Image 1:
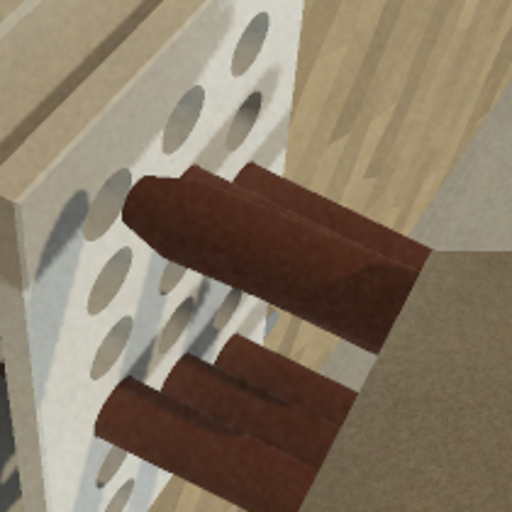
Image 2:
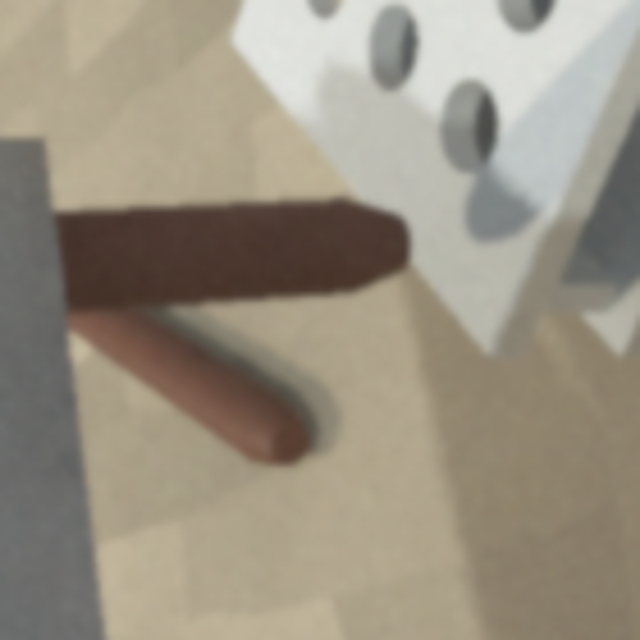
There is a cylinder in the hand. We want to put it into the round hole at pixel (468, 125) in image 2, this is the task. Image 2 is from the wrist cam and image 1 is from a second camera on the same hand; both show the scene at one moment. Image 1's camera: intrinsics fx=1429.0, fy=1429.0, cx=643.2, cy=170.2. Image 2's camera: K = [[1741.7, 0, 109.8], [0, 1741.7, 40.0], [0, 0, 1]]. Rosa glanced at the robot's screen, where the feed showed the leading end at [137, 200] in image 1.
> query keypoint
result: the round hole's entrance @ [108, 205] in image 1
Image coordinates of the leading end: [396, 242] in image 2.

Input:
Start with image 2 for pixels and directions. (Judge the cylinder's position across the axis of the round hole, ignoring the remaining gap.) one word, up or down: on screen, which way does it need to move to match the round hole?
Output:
up
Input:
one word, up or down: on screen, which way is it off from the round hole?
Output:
down
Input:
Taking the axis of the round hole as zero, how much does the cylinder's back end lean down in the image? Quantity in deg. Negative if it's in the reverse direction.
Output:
4
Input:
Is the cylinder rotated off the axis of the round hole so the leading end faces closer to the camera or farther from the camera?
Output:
closer
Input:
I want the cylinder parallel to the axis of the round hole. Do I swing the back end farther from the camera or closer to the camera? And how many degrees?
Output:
closer, 3 deg
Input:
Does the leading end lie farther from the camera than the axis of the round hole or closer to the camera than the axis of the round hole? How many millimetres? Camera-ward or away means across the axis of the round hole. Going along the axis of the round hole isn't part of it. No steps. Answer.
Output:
farther, 1.7 mm
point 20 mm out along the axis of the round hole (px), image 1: [284, 290]
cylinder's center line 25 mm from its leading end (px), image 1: [377, 300]
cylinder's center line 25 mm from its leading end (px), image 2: [121, 258]
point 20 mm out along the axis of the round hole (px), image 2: [265, 114]
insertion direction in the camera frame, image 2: [0.90, 0.06, 0.43]
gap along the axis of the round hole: 6.0 mm
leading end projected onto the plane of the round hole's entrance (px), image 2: [454, 243]
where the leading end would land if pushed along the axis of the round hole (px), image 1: [81, 173]
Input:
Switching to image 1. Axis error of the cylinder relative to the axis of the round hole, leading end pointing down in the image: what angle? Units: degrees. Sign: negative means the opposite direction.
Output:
3
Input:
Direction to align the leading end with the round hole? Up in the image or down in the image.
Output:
down
